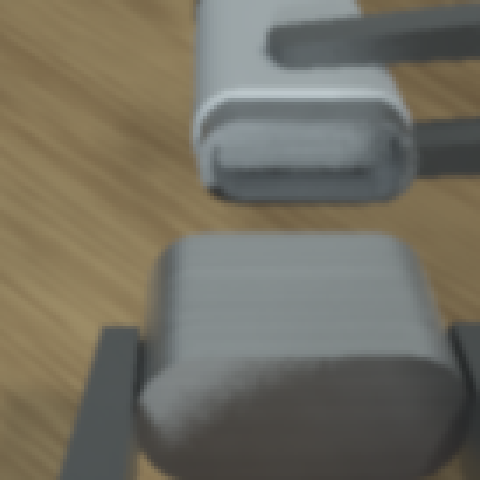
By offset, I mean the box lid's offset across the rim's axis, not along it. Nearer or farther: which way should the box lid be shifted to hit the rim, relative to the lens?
Nearer
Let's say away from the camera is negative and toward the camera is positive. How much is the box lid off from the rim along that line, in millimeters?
-5 mm
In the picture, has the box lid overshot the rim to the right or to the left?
It has overshot to the left.
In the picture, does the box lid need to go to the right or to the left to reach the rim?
It needs to go to the right.
